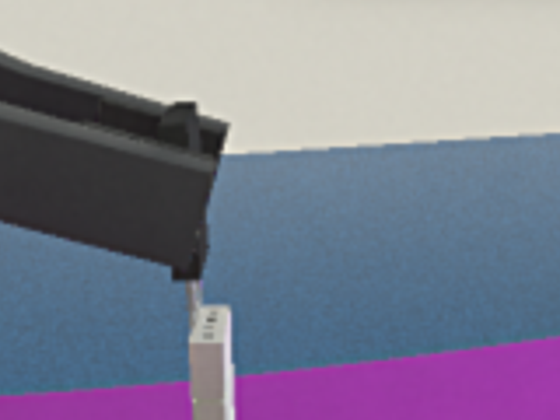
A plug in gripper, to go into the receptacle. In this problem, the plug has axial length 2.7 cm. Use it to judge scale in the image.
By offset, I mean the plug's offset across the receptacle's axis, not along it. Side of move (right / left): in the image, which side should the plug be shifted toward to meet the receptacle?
Right
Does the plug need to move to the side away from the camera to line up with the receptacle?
No
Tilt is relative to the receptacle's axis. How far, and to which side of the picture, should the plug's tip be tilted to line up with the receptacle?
3° to the left
